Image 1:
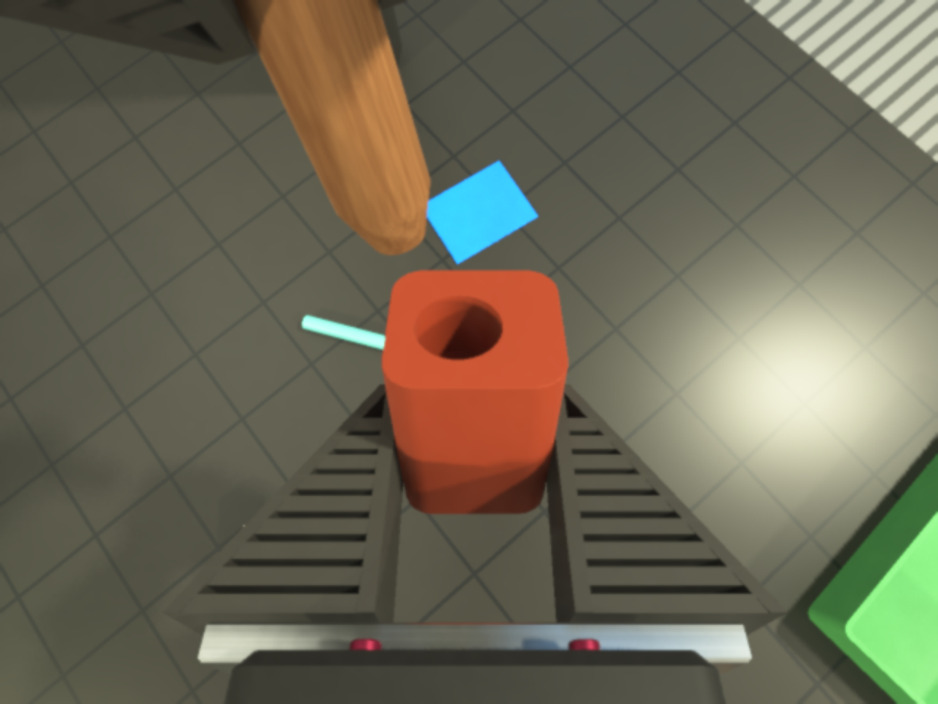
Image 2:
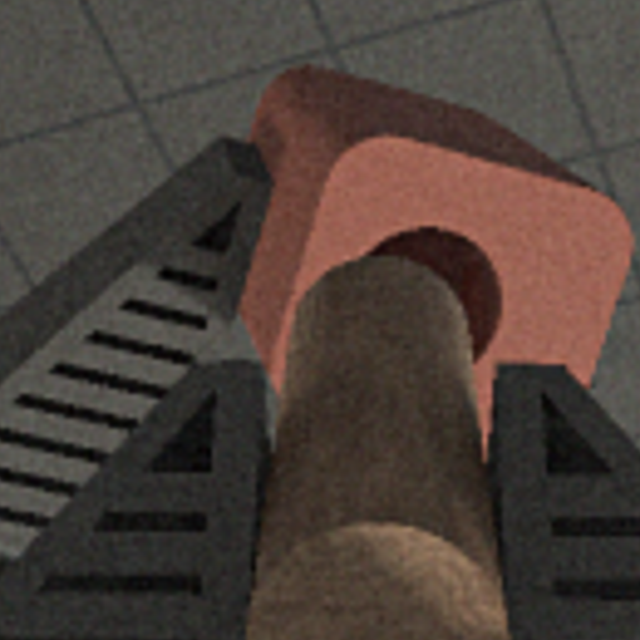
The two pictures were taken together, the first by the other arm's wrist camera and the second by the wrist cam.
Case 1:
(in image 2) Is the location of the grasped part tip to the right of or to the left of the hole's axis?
left
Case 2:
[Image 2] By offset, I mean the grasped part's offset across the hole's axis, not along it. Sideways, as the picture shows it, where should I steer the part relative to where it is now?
Further right
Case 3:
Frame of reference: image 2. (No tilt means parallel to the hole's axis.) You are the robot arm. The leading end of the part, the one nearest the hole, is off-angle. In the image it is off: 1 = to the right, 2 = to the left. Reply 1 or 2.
1
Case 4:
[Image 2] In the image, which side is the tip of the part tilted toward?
Right
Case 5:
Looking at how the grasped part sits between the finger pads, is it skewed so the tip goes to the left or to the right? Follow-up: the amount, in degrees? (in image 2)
0°
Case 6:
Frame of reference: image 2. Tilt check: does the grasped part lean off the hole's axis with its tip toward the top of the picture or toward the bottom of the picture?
up
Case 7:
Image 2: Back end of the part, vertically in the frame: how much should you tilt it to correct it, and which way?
2°, up
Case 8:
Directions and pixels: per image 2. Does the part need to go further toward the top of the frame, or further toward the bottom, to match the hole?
Further toward the bottom
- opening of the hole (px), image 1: (458,326)
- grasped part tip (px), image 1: (398,234)
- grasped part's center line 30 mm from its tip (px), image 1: (329,57)
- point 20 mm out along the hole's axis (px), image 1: (456,239)
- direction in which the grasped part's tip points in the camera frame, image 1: [0.18, 0.59, 0.78]
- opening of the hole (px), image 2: (423,306)
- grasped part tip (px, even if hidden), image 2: (379,307)
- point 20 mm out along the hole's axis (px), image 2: (472,366)
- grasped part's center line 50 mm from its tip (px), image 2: (377,548)
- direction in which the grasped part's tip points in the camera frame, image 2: [0.03, -0.28, 0.96]
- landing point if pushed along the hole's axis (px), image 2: (341,256)
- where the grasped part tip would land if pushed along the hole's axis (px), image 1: (408,315)
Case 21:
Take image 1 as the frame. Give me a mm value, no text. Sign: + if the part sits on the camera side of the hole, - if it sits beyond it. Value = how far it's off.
-3.8
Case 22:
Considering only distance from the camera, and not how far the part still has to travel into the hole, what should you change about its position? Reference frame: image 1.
Move it closer to the camera
